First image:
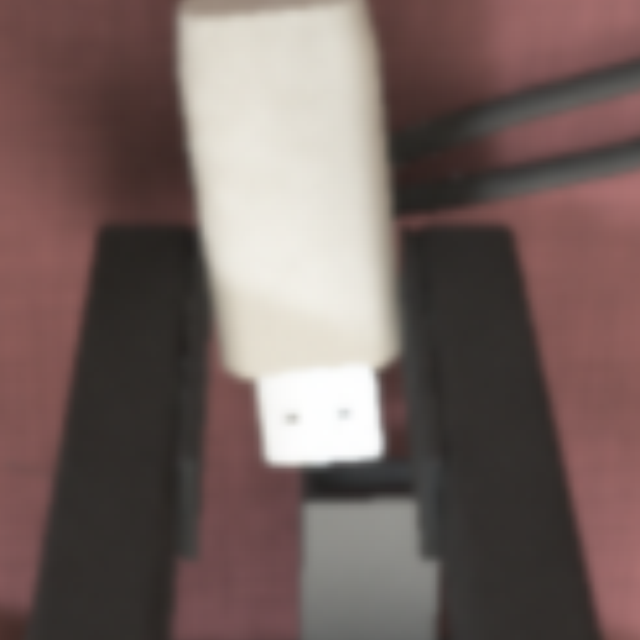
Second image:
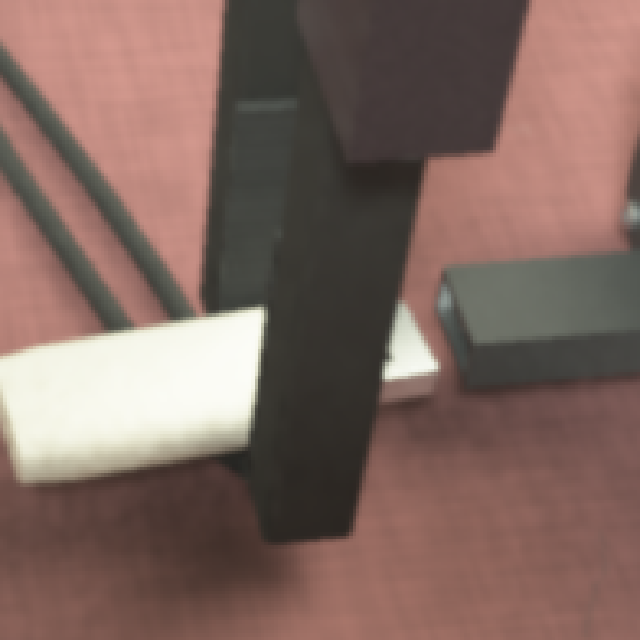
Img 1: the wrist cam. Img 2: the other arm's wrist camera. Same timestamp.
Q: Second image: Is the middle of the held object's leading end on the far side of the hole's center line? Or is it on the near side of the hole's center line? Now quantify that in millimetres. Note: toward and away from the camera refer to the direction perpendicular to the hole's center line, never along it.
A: near side, 5.2 mm
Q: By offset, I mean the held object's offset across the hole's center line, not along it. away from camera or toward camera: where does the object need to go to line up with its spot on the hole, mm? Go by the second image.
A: away from camera, 5.2 mm
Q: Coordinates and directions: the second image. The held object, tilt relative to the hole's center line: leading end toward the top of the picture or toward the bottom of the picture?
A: up
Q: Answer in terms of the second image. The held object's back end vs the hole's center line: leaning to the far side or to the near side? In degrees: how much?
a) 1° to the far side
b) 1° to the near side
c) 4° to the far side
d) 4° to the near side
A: d
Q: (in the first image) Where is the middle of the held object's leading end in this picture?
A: (323, 446)
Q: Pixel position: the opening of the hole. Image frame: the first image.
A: (369, 479)
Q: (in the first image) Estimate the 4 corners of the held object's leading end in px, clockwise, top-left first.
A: (267, 438), (378, 428), (380, 455), (267, 464)
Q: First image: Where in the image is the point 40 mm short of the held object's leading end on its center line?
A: (283, 112)
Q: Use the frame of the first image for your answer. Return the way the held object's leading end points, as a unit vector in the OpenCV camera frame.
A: [0.11, 0.89, 0.44]
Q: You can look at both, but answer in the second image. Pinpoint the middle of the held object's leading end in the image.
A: (418, 347)
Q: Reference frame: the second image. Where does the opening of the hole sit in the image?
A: (453, 326)
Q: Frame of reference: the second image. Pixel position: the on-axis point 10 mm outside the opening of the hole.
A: (377, 333)
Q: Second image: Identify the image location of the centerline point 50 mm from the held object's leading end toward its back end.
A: (22, 418)
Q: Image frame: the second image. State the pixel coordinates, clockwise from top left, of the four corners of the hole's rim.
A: (443, 279), (470, 344), (463, 374), (437, 309)
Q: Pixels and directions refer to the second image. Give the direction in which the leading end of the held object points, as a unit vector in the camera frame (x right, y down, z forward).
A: [0.96, -0.19, 0.20]
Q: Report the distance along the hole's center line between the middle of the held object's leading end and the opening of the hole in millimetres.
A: 6.2 mm
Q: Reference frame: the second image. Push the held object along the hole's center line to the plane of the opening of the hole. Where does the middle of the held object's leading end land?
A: (467, 342)
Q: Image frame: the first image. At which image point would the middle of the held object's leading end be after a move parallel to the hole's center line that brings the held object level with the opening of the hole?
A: (322, 493)
